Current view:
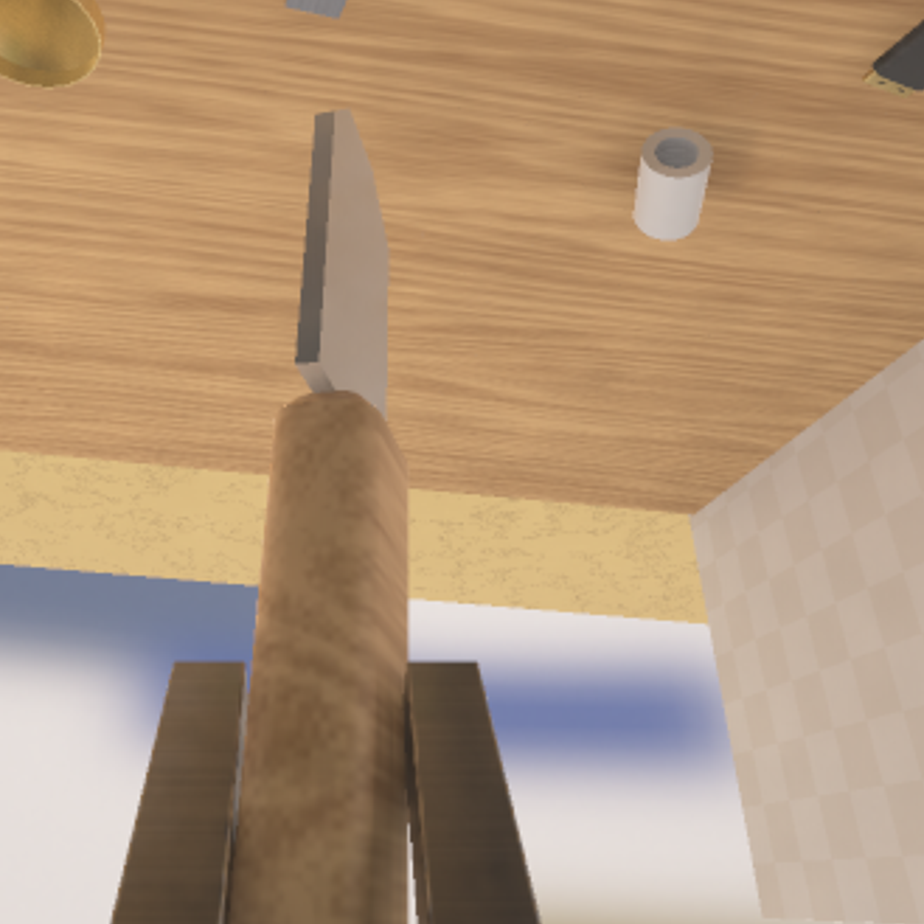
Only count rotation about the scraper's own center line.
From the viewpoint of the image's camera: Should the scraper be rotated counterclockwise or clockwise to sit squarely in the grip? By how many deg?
Clockwise, 16°

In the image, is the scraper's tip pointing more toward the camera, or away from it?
Away
